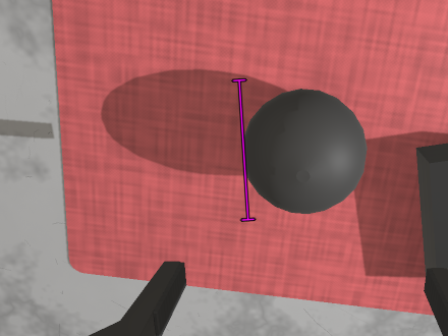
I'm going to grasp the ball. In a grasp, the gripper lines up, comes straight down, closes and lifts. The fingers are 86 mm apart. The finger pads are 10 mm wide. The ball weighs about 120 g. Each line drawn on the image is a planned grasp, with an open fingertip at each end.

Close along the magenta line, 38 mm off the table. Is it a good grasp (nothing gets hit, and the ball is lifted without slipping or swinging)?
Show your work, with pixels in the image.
Open fingertips: (239, 80) and (248, 219)
Way in: clear.
The fingers overlap it by 17 mm from their tips.
They meet a corner or a slope.
That's too steep for friction to hold.
Answer: No.
